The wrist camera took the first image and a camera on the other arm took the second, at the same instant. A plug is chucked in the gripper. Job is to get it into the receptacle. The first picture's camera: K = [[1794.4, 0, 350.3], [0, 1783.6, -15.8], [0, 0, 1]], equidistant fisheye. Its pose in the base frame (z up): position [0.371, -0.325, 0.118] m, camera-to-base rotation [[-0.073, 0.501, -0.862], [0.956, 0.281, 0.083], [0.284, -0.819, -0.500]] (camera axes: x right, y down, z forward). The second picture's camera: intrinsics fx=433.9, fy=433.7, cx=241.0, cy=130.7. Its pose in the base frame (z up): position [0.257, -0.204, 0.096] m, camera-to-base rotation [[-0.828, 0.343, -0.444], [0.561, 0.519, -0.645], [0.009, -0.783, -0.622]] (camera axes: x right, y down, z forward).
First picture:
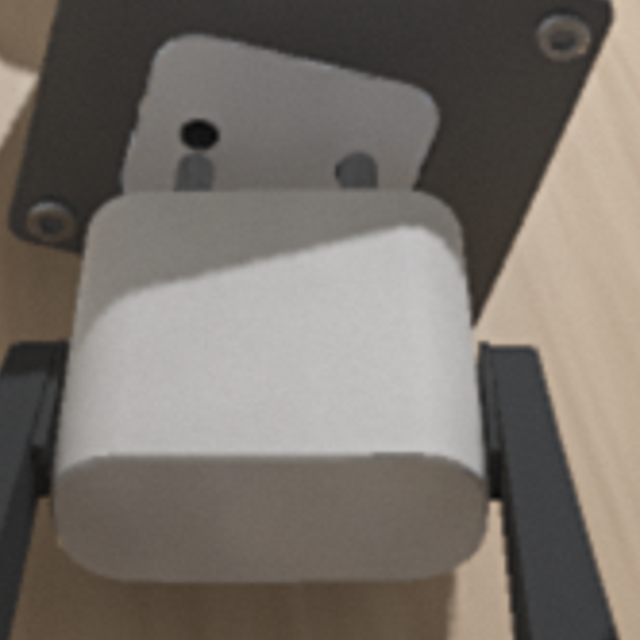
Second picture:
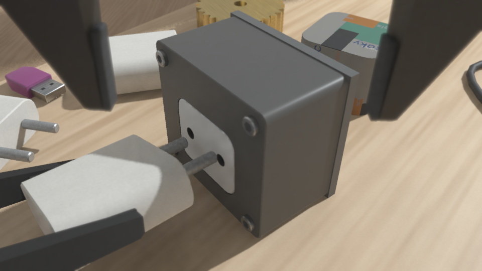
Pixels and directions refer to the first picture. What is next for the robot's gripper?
Twist the plug 16° clockwise, as seen from its tail end. Then slide it straight in.
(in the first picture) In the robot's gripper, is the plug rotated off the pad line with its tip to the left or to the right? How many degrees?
Left, 1°
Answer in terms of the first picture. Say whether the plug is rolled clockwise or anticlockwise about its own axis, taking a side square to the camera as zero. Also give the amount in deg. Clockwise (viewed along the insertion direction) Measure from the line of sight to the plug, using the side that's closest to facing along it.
Anticlockwise, 2°
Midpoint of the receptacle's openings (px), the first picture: (277, 153)
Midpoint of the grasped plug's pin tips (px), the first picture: (276, 164)
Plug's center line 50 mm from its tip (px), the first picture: (269, 478)
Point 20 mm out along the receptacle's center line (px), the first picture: (271, 262)
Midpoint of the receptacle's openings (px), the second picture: (205, 146)
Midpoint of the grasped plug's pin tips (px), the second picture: (199, 148)
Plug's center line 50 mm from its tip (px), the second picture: (63, 215)
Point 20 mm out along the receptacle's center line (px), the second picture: (156, 169)
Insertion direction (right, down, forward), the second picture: [0.78, -0.38, 0.49]
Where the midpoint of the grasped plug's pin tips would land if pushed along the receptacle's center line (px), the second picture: (204, 145)
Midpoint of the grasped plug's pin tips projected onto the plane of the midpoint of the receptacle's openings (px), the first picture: (277, 152)
